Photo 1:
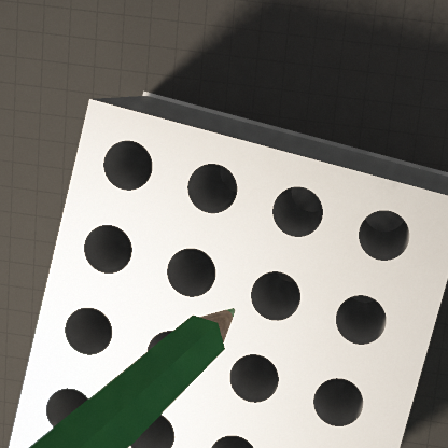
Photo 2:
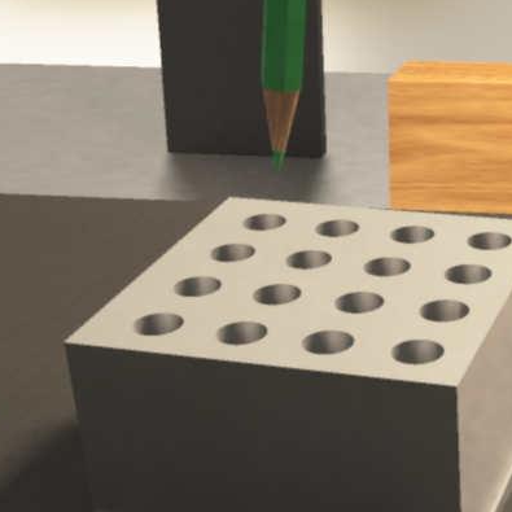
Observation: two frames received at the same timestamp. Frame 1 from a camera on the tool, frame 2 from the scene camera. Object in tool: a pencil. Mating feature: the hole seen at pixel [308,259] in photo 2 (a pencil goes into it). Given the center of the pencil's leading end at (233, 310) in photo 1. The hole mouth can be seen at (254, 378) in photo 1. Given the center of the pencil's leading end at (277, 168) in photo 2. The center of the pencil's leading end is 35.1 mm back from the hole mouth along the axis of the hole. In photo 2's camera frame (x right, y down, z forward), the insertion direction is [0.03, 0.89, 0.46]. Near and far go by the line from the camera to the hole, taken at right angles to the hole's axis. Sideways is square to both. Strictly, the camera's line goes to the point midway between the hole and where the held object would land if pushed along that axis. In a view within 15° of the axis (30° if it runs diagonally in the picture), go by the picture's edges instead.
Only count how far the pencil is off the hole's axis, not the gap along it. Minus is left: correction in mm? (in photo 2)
5.5 mm

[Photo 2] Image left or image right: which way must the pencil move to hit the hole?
Image right

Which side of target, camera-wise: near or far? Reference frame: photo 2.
Near.

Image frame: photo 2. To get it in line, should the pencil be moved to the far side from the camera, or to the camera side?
To the far side from the camera, 26.2 mm.

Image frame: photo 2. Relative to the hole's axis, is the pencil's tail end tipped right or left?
Right
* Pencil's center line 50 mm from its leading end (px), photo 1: (130, 403)
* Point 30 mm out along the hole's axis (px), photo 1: (232, 426)
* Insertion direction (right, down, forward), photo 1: [0.08, -0.09, 0.99]
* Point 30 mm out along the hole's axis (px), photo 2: (299, 150)
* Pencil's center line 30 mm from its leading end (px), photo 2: (283, 42)
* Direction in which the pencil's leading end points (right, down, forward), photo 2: [-0.10, 0.89, 0.44]
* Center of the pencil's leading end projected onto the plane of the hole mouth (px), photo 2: (290, 304)
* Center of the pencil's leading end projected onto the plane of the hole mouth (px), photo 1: (258, 272)

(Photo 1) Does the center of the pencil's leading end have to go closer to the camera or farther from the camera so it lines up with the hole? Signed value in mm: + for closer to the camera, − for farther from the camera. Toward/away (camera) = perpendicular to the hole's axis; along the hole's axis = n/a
-24.2

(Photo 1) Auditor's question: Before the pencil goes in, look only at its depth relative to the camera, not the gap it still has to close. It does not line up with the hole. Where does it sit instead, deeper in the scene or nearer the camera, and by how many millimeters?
Nearer the camera, 24.2 mm
